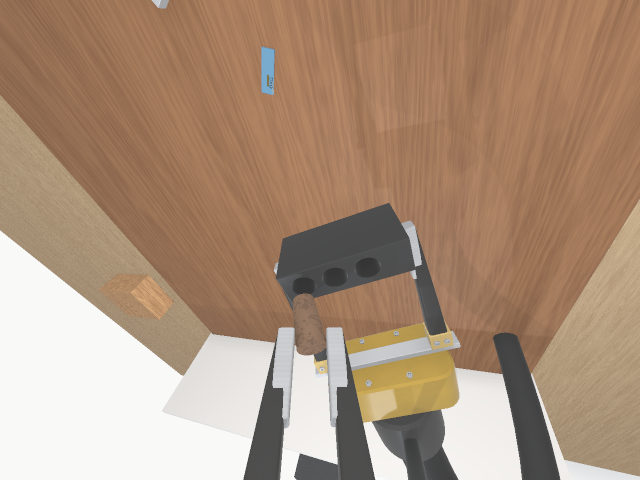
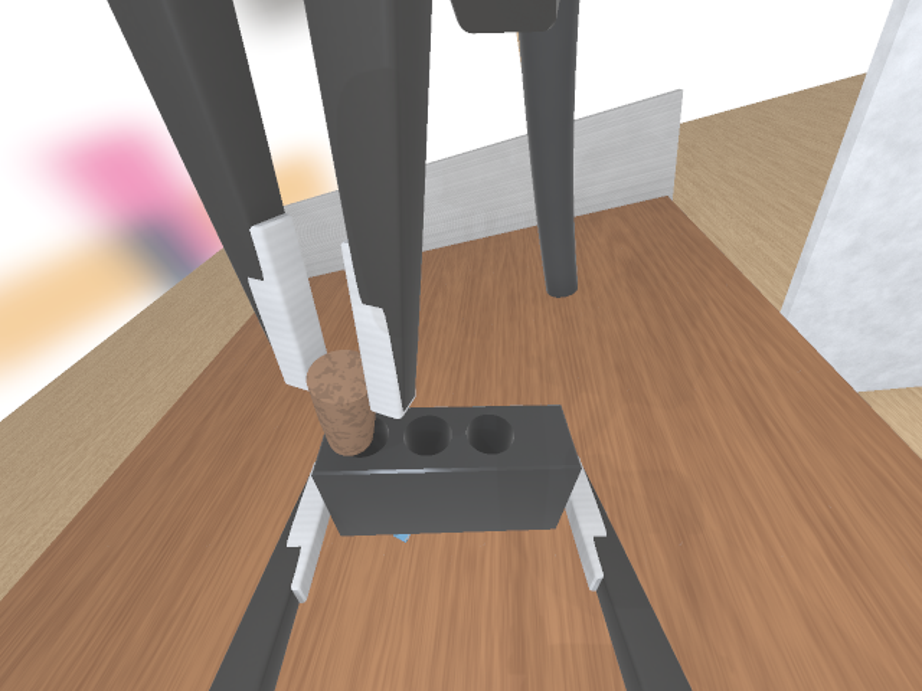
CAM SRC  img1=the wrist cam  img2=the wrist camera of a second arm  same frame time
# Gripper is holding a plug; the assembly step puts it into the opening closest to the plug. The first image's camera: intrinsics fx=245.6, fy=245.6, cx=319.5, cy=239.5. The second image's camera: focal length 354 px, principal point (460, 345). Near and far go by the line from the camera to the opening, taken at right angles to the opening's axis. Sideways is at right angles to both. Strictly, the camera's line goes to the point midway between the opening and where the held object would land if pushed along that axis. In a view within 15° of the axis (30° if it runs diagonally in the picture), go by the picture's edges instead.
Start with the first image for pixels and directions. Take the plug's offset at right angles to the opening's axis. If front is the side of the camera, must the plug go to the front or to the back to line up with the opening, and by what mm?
To the front, 5 mm.
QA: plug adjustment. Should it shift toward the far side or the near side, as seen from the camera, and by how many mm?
Near side, 5 mm
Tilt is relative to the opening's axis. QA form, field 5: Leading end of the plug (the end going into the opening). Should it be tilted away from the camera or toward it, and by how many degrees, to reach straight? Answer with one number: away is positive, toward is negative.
4°
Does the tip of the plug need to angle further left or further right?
Further right
